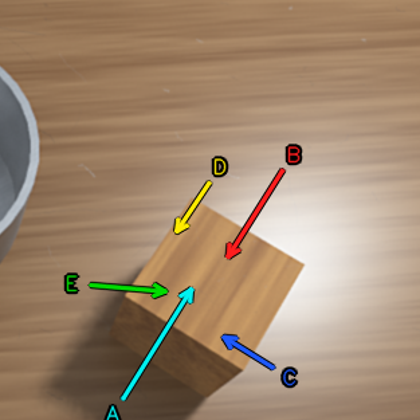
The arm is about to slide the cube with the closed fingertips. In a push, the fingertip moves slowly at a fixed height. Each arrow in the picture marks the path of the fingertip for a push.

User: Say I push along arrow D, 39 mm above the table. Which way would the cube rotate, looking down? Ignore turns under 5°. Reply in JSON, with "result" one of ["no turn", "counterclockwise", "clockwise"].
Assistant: {"result": "counterclockwise"}
